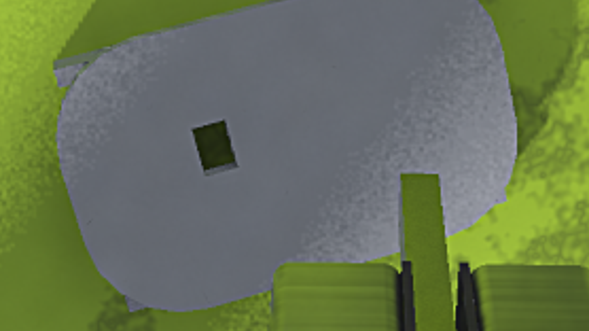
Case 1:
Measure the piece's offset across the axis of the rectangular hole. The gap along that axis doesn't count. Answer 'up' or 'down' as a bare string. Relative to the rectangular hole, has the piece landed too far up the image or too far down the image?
up
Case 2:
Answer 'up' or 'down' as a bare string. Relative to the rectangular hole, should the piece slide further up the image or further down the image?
down
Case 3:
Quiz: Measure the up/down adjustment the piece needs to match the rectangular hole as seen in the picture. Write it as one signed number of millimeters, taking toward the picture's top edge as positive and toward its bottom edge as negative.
-6.6 mm
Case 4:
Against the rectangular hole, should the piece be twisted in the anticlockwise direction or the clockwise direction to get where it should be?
anticlockwise
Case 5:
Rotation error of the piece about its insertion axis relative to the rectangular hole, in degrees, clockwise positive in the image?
+13
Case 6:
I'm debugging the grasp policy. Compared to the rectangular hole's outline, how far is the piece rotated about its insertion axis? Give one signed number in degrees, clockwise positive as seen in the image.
13°
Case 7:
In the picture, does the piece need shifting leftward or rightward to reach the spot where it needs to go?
It needs shifting leftward.
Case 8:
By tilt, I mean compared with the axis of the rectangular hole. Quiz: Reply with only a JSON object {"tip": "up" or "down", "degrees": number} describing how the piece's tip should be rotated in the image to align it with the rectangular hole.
{"tip": "down", "degrees": 13}
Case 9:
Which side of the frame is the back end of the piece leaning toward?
Left
